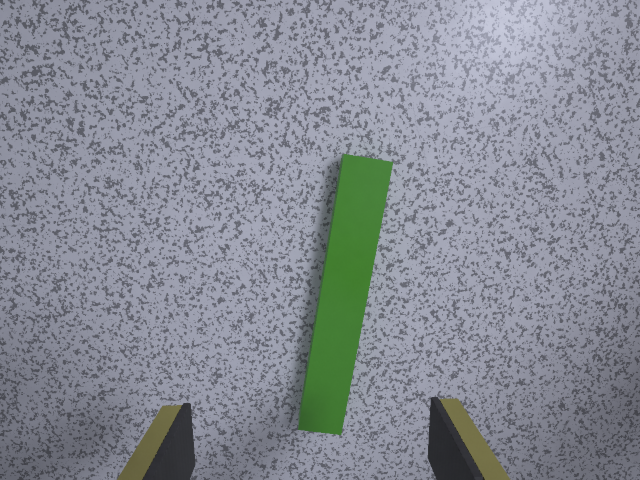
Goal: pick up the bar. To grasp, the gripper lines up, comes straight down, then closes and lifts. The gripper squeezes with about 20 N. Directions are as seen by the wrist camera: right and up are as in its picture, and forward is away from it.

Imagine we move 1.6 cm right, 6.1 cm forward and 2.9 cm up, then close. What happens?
The fingers miss it, and close on air.
